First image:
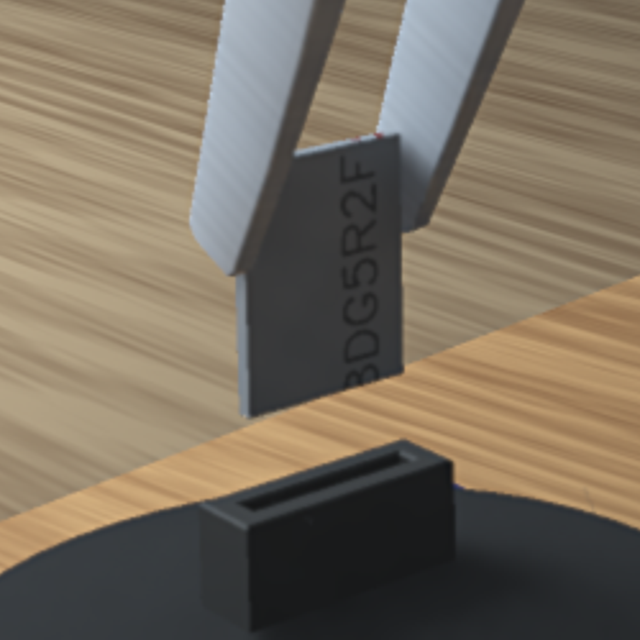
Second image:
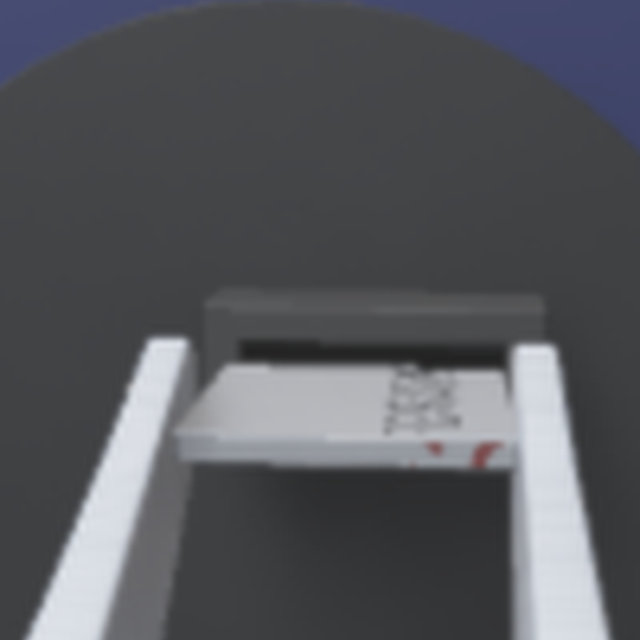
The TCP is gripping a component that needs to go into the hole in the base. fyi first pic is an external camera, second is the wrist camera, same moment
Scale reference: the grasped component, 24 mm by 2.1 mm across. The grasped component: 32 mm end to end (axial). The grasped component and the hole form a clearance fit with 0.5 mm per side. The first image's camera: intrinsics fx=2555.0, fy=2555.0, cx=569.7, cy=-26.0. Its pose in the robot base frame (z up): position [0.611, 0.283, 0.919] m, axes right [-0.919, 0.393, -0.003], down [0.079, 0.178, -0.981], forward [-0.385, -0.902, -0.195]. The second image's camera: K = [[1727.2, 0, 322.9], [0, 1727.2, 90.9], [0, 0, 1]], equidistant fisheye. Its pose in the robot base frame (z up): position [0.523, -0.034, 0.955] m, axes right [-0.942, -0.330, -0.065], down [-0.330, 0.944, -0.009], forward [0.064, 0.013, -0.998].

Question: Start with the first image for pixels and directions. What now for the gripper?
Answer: It's lined up and straight, so guide it straight in.
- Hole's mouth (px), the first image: [329, 480]
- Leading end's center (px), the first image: [323, 394]
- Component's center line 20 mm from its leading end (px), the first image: [320, 241]
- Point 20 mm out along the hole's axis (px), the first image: [325, 329]
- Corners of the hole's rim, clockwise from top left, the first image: [240, 502], [399, 451], [414, 458], [254, 510]
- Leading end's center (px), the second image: [363, 380]
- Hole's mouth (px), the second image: [373, 362]
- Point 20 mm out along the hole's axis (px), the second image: [365, 398]
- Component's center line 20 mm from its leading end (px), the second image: [353, 421]
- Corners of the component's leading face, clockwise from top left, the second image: [227, 364], [501, 370], [501, 394], [227, 388]
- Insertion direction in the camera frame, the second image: [0.06, 0.01, 1.00]
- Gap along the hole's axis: 11.5 mm
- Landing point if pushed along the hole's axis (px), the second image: [369, 360]
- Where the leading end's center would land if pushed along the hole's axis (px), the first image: [325, 480]
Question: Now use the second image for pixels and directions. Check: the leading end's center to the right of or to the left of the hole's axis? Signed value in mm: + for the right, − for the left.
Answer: -0.5
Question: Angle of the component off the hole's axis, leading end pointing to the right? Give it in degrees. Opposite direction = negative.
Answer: 0
